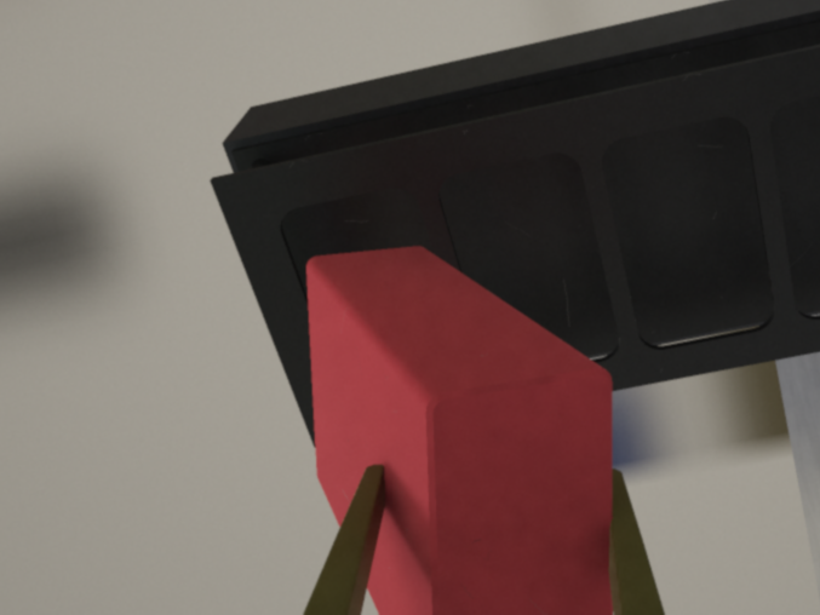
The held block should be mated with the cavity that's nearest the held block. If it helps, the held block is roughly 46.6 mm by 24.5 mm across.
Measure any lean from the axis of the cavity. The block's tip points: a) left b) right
a

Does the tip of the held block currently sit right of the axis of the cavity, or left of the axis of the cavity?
Right

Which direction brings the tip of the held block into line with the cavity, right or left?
Left

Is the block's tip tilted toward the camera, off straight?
No.

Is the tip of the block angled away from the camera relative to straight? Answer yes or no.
yes

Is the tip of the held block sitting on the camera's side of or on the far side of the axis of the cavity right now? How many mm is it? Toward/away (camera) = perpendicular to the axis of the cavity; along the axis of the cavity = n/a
Camera's side, 1 mm

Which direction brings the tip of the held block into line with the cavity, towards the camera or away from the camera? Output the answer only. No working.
Away

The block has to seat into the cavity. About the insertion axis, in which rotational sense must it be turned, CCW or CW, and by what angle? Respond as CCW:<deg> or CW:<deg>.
CCW:15.0

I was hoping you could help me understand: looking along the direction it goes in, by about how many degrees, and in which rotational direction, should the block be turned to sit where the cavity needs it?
15.0° counterclockwise

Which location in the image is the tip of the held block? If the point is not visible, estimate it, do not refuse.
x=372, y=363

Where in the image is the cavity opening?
x=377, y=303

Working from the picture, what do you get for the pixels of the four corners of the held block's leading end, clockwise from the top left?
x=308, y=259, x=423, y=248, x=430, y=459, x=319, y=479

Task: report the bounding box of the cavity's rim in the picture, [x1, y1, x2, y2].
[273, 183, 473, 411]

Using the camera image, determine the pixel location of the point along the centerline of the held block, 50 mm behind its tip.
x=448, y=460

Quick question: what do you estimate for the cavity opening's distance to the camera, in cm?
22.3 cm

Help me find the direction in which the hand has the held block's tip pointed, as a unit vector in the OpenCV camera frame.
[-0.38, -0.13, 0.92]

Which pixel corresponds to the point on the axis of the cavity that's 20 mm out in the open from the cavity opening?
x=364, y=352

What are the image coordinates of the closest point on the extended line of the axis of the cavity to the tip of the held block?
x=361, y=364

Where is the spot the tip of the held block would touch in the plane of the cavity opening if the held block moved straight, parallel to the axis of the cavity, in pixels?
x=387, y=302

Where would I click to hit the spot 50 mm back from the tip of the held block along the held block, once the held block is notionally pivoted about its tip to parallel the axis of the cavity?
x=325, y=546
